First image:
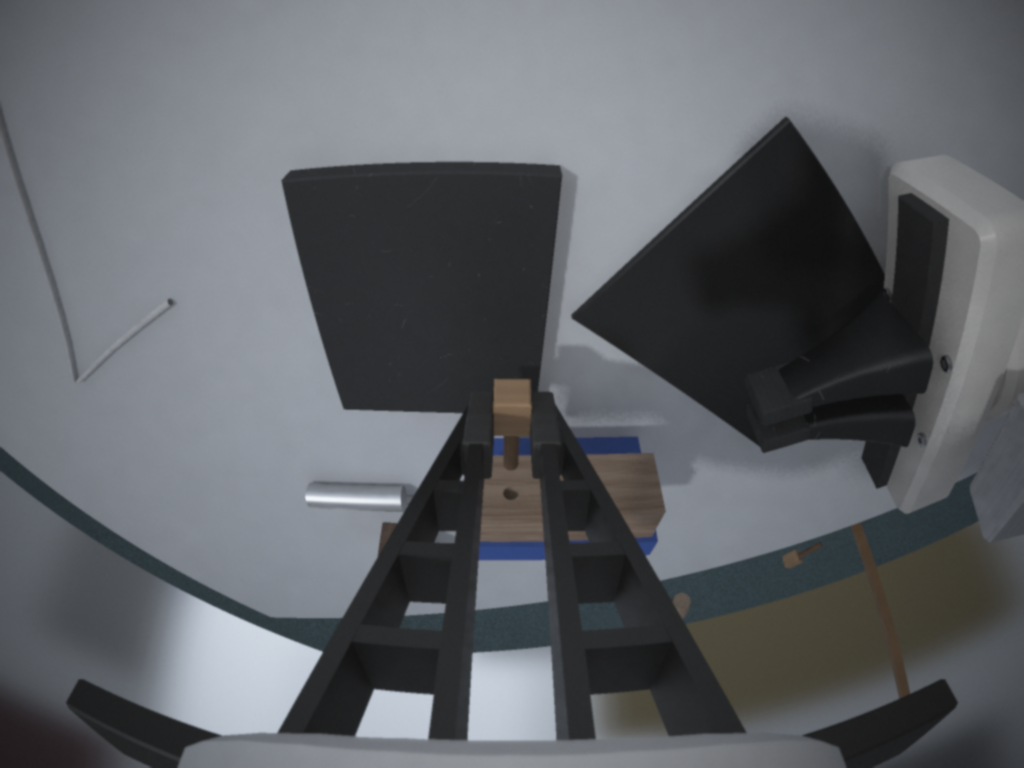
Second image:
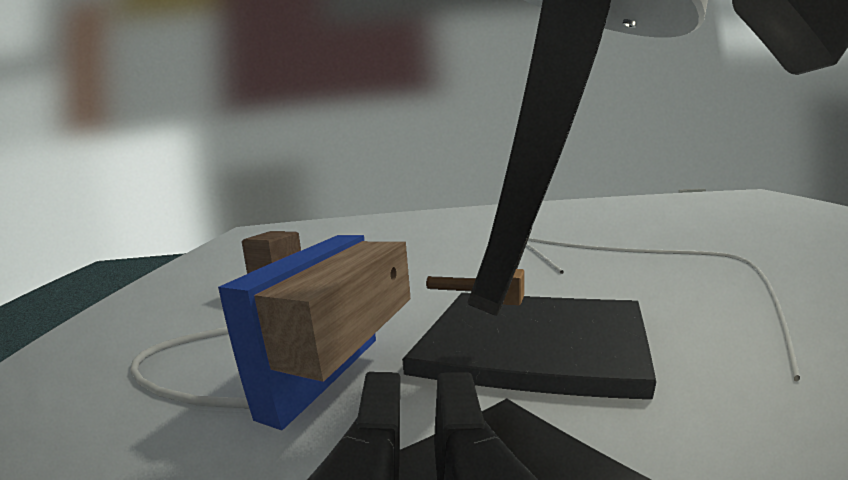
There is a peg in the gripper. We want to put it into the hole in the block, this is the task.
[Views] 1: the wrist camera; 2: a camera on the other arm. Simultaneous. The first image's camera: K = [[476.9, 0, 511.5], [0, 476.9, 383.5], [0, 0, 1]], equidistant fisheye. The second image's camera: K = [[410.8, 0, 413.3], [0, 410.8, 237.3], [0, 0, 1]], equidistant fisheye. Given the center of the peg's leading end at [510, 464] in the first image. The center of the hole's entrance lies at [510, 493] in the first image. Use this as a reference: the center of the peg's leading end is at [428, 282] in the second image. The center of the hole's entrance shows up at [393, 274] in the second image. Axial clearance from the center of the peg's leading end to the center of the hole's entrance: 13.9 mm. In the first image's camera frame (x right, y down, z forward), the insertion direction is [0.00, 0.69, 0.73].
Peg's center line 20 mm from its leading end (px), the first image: [511, 425]
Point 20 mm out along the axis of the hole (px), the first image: [510, 460]
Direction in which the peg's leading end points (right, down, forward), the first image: [-0.01, 0.69, 0.73]
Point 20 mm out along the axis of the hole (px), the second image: [443, 276]
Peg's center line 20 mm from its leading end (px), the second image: [481, 285]
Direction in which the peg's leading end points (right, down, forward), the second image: [-0.92, -0.01, 0.39]
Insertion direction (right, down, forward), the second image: [-0.93, -0.01, 0.37]
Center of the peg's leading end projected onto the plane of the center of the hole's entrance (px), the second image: [394, 280]
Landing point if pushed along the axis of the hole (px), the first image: [510, 486]
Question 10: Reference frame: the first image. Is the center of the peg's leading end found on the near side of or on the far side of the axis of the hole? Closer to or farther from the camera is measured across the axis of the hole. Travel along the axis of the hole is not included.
Far side
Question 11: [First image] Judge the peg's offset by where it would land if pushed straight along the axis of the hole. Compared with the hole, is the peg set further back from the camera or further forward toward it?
Further back
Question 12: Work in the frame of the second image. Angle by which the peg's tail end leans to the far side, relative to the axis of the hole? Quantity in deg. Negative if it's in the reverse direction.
-1
